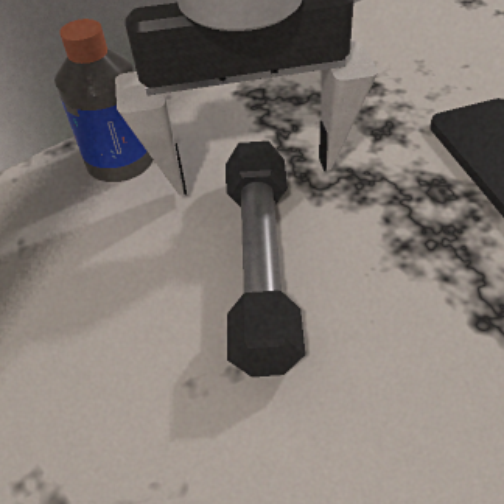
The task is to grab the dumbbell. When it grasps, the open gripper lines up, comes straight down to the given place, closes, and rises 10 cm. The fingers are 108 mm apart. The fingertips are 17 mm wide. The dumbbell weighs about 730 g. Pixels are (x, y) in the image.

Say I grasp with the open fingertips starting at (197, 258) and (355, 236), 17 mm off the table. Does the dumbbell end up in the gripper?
Yes
